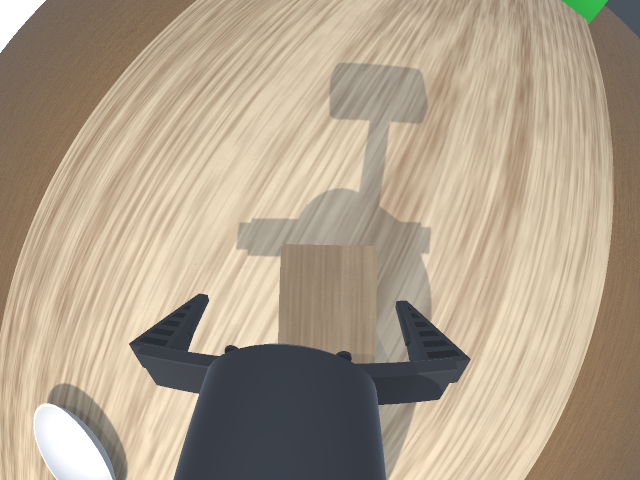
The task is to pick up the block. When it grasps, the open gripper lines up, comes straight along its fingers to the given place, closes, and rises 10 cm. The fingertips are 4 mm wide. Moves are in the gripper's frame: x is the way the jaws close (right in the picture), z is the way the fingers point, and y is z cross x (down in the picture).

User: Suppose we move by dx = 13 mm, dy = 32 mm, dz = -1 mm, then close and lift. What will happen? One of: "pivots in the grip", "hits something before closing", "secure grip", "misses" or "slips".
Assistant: secure grip

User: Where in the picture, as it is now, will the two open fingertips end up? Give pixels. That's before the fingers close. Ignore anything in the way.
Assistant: (242, 343) and (407, 346)

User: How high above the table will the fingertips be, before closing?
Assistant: 54 mm

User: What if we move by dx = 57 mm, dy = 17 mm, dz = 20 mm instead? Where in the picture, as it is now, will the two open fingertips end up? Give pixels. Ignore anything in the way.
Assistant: (323, 301) and (472, 299)

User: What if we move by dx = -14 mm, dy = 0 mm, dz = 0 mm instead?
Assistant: (184, 295) and (367, 303)
